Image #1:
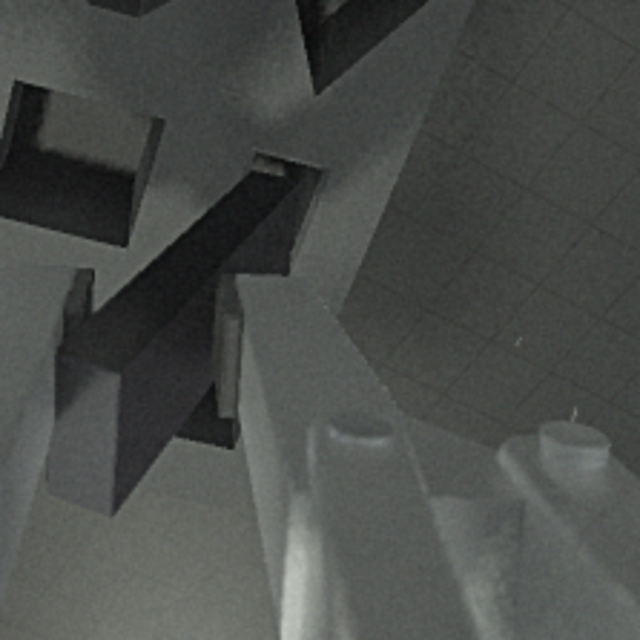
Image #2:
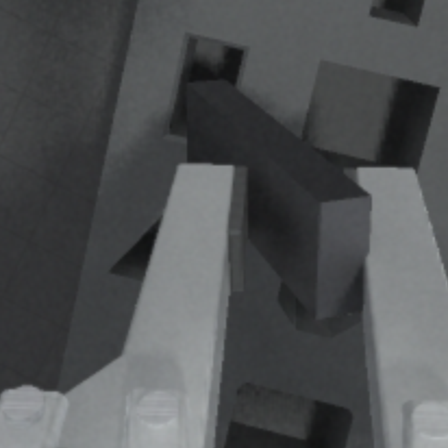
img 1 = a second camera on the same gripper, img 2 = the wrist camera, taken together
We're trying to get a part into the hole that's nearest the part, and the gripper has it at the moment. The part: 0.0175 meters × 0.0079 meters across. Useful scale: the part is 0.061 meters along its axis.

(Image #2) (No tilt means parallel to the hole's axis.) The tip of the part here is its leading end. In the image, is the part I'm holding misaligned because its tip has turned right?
No

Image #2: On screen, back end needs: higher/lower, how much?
Higher, 5°

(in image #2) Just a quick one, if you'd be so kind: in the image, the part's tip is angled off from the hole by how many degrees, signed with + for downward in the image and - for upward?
-5°

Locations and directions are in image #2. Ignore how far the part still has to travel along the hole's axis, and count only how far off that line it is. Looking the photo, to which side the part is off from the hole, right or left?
Right

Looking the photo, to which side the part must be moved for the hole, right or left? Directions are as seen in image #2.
Left

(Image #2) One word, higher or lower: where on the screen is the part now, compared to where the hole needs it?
lower

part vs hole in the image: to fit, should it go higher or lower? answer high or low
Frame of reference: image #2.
high

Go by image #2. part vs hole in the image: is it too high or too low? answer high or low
low

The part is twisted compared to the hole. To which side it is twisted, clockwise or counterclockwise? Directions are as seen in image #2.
Counterclockwise

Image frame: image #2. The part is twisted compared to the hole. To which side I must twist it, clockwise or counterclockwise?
Clockwise
